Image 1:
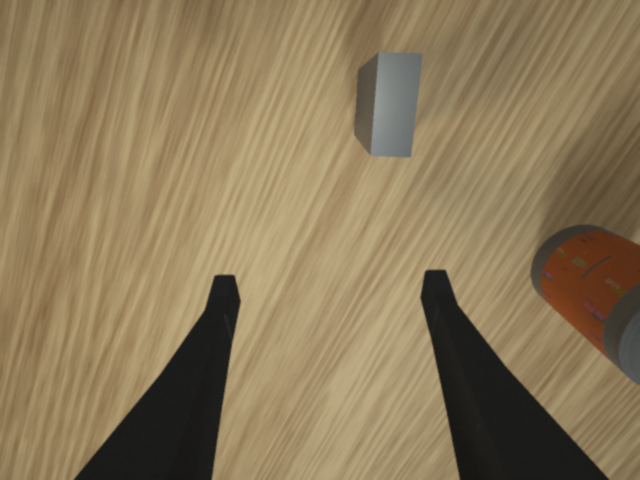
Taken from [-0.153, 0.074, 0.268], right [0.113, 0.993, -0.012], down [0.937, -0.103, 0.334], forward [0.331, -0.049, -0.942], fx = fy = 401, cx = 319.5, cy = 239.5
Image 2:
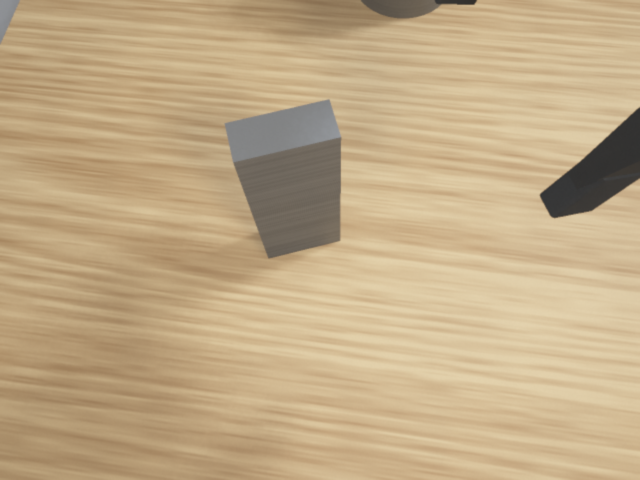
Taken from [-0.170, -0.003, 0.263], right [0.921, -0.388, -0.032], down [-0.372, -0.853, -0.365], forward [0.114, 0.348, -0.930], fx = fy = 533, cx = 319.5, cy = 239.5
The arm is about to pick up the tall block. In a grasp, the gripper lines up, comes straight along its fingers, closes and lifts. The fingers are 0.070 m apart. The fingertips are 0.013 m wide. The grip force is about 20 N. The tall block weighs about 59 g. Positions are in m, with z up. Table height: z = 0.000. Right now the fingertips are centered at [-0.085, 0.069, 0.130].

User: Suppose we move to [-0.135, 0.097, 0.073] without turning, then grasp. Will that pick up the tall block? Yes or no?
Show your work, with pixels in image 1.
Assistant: Open fingertips: [303, 134] and [452, 130]
Their height above the table: 0.073 m
Way in: clear.
The fingers overlap it by 0.029 m from their tips.
Width at the pads: 0.017 m
Once gripped, the pads press on it head-on.
Weight: about 59 g
Center of mass: [379, 104]
The pads can hold that.
Answer: Yes
